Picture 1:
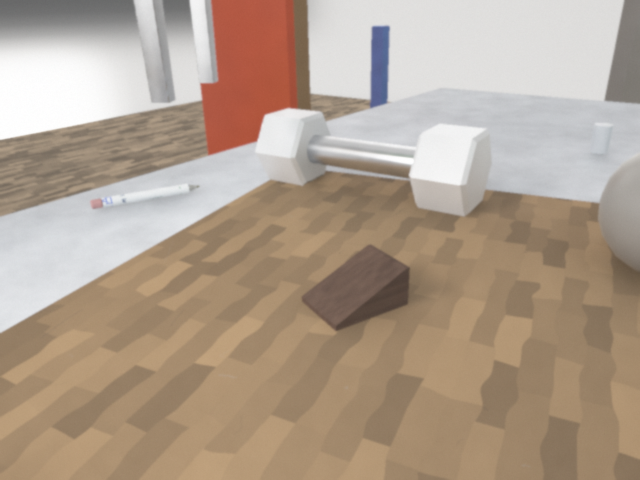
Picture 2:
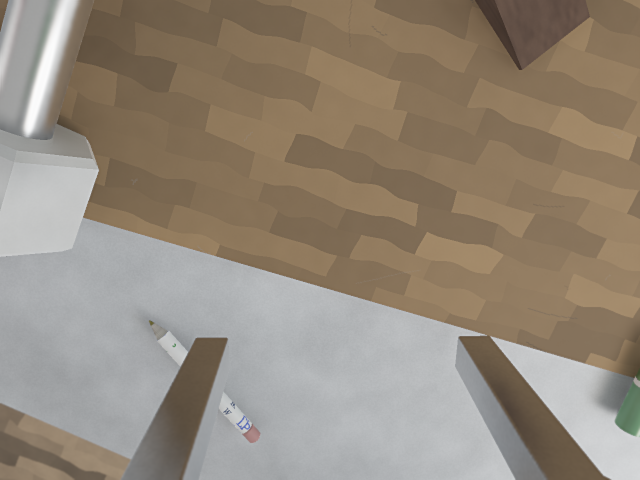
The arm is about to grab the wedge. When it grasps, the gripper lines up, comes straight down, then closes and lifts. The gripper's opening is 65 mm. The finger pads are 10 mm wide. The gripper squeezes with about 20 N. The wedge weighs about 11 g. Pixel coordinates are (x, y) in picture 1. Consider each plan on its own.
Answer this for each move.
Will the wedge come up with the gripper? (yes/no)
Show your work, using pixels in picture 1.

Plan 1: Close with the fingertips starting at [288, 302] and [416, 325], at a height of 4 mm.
Way in: clear.
The fingers overlap it by 7 mm from their tips.
They meet a corner or a slope.
That's too steep for friction to hold.
Answer: no

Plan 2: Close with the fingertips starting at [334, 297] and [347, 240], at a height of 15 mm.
Way in: clear.
The fingers overlap it by 3 mm from their tips.
They meet a corner or a slope.
That's too steep for friction to hold.
Answer: no
